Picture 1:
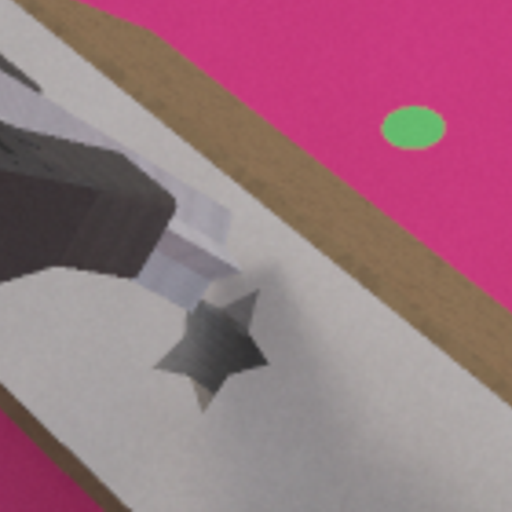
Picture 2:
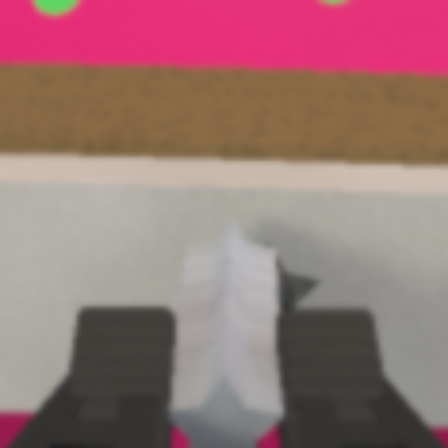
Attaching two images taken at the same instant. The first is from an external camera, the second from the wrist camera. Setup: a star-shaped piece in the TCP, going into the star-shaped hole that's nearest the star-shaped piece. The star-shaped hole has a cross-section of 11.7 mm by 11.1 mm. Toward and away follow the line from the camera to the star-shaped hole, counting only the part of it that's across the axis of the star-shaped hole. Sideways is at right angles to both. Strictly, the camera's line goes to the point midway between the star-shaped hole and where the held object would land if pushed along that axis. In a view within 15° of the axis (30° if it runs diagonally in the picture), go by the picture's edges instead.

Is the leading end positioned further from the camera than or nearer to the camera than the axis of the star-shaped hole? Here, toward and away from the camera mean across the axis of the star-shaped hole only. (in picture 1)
further

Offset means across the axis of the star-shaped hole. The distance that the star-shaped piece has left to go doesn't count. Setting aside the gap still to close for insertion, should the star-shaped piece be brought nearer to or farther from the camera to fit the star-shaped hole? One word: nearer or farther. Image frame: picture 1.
nearer

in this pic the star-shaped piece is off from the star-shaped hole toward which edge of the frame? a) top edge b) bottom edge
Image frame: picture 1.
a

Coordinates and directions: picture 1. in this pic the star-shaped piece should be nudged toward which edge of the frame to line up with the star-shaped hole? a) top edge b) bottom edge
b
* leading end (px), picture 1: (199, 257)
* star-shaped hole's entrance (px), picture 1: (214, 345)
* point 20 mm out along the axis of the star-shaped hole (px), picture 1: (102, 260)
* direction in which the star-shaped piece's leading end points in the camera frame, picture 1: [0.42, 0.46, 0.78]
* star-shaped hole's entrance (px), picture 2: (266, 295)
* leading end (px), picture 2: (230, 262)
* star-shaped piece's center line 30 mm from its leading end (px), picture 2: (225, 383)
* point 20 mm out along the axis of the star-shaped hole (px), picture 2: (262, 354)
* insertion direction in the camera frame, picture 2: [0.02, -0.24, 0.97]
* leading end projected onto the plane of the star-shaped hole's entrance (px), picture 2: (232, 251)
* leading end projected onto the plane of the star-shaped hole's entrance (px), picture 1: (223, 277)

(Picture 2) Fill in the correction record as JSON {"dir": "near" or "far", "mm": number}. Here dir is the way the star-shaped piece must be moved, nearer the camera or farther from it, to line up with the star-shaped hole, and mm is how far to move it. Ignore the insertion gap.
{"dir": "far", "mm": 5}
